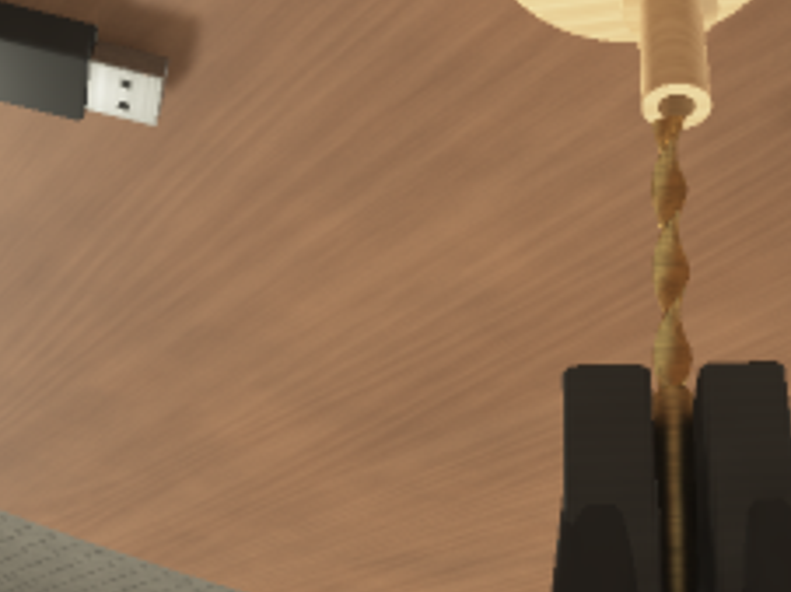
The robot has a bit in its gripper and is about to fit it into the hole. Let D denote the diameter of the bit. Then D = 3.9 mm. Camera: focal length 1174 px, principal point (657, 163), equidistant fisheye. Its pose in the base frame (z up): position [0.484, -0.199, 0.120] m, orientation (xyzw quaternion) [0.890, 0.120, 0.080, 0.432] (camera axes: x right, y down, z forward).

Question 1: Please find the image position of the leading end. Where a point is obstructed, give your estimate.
(668, 121)

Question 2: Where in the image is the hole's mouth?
(676, 106)

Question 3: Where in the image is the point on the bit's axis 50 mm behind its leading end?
(676, 568)

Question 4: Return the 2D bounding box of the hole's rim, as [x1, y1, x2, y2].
[657, 94, 696, 119]

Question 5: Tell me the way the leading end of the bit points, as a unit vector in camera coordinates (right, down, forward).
[-0.01, -0.84, 0.54]

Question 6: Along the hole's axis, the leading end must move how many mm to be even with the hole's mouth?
3.4 mm

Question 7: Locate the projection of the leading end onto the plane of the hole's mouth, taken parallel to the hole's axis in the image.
(666, 98)

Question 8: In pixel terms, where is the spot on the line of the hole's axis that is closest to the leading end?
(678, 129)

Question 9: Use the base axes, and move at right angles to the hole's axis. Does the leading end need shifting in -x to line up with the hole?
No

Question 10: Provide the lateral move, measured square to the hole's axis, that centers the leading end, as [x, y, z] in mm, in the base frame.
[1.5, -1.2, 0.0]

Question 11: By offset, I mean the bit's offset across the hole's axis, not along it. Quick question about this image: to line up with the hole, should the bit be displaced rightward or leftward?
It should be displaced rightward.

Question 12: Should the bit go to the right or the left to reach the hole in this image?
The right

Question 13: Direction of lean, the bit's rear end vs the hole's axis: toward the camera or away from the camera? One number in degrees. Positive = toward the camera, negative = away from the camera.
-4.9

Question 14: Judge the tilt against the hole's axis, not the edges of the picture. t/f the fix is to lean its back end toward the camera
true

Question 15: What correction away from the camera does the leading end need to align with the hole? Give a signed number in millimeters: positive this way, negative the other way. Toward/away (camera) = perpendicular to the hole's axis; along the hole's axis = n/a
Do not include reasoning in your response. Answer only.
1.6

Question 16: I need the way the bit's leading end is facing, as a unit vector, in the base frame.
[0.00, 0.09, -1.00]

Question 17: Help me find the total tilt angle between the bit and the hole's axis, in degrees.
5.2°
